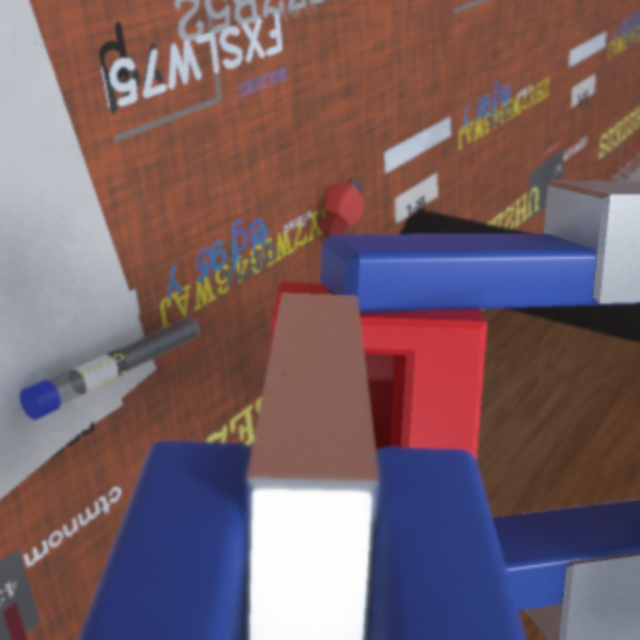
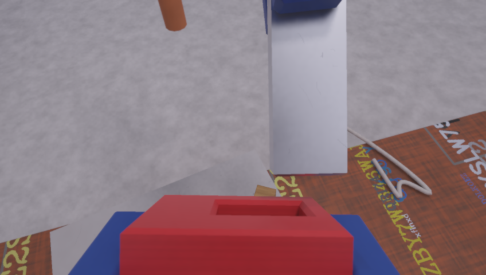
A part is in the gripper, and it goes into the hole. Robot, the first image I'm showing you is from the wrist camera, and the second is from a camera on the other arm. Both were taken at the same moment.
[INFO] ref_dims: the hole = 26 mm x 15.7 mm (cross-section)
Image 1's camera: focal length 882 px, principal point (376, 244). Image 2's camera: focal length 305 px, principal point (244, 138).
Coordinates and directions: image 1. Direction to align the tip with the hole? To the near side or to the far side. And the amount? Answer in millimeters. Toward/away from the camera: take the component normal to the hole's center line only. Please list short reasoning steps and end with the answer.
Image 1: tip at (317, 358), hole at (359, 426)
Image 2: tip at (306, 173), hole at (260, 207)
Let g be the gap along the axis, d the offset away from image 1's camera, and s the offset to the right in image 1
s ≈ -6.8 mm
In image 1 it looks -11.4 mm out along the axis: 0.38 g + 0.92 d + 0.05 s = -11.4
In image 2 it looks 11.1 mm out along the axis: 0.97 g - 0.04 d - 0.24 s = 11.1
Solving: g = 9.1 mm, d = -15.8 mm
Final answer: 15.8 mm to the far side
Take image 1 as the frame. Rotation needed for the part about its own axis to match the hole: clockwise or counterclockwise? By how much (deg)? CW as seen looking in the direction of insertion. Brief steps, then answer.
Across its tip, its midline runs from (285, 357) to (348, 359)
Matched to the hole, that would run from (285, 357) to (348, 359)
So it's rolled about 0°
Final answer: 0 degrees
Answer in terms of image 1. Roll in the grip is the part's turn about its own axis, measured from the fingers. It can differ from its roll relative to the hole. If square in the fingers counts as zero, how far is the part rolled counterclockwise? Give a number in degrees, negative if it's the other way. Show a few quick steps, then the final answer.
Across its tip, its midline runs from (285, 357) to (348, 359)
Square in the fingers, that would run from (285, 357) to (348, 359)
So it's rolled about 0°
Final answer: 0
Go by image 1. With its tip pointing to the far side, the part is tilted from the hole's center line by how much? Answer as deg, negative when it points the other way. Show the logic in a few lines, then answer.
If it were straight, the part would be seen about 18° from end-on
It's seen about 20° from end-on
Its rear end leans 20 - 18 = 2° to the far side, so its tip points to the near side
Final answer: -2
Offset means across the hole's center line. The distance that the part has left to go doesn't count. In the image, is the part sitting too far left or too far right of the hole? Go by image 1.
Left
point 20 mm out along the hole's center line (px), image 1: (363, 475)
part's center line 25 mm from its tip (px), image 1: (314, 421)
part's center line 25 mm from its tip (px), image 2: (305, 96)
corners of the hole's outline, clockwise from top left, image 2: (218, 200), (299, 201), (310, 215), (214, 213)
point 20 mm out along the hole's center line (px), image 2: (262, 139)
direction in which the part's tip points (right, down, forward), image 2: [0.02, 1.00, 0.03]
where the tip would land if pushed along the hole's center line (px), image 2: (305, 201)
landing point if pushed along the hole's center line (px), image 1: (317, 342)
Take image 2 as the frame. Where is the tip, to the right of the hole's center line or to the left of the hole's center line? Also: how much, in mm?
13.8 mm right
